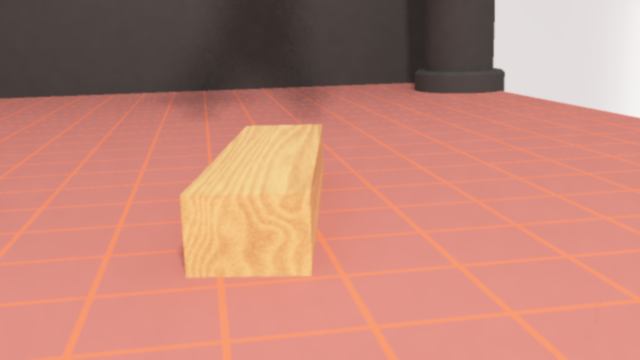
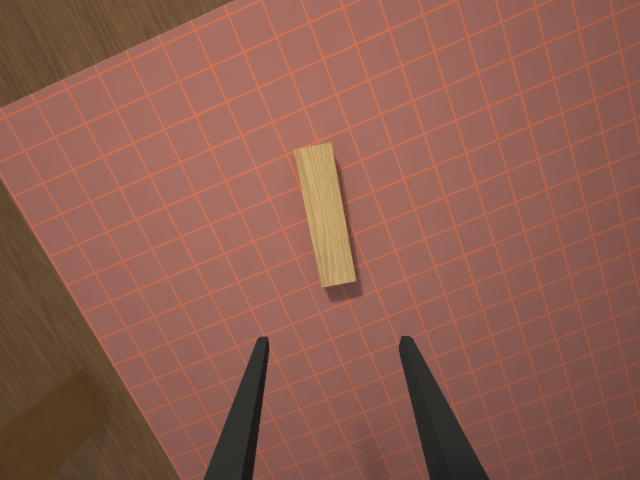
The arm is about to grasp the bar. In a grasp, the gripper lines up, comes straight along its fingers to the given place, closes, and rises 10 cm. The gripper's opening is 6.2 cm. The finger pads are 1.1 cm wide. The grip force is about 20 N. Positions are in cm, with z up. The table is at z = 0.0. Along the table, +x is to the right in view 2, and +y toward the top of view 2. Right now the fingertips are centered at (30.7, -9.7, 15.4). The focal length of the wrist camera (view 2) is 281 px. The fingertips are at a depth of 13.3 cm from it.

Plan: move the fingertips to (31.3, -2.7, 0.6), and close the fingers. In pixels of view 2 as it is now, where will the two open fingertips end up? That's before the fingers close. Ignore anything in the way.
(297, 191) and (363, 192)

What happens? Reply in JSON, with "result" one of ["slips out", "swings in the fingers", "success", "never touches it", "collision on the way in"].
{"result": "success"}
